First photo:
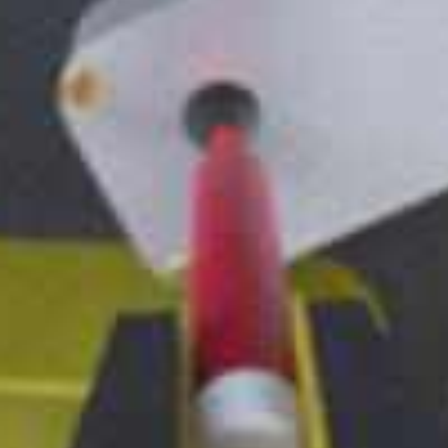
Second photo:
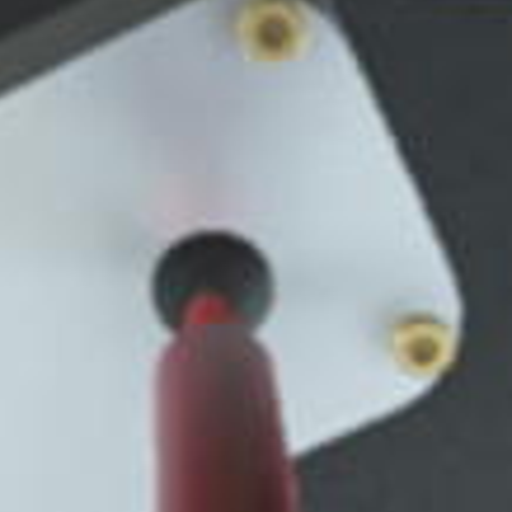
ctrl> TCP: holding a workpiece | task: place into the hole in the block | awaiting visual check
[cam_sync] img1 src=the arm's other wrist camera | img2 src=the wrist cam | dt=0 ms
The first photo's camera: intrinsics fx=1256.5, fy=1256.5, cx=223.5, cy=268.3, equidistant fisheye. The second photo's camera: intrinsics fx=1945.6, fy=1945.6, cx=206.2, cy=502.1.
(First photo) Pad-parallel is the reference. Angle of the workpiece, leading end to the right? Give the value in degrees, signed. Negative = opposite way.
0.1
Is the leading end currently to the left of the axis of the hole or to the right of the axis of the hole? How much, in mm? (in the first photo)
0.5 mm right
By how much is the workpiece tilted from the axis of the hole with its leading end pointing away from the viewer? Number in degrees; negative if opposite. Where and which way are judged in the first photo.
-0.1
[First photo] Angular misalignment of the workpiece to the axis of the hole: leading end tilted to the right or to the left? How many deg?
0.1 degrees right
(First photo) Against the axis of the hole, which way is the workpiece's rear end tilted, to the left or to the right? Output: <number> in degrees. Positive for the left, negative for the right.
0.1
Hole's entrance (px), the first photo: (222, 119)
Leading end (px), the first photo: (226, 125)
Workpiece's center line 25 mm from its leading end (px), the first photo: (230, 187)
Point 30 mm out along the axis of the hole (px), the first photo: (227, 193)
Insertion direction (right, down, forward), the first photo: [-0.03, -0.44, 0.90]
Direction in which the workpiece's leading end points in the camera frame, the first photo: [-0.02, -0.44, 0.90]
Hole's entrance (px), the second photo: (212, 289)
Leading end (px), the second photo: (207, 288)
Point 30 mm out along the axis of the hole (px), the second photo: (223, 408)
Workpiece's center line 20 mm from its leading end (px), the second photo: (213, 363)
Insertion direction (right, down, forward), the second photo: [-0.03, -0.44, 0.90]
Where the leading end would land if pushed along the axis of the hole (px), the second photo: (206, 284)
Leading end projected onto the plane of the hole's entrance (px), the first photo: (225, 122)
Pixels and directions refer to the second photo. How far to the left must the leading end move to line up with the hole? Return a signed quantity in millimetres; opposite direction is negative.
-0.5
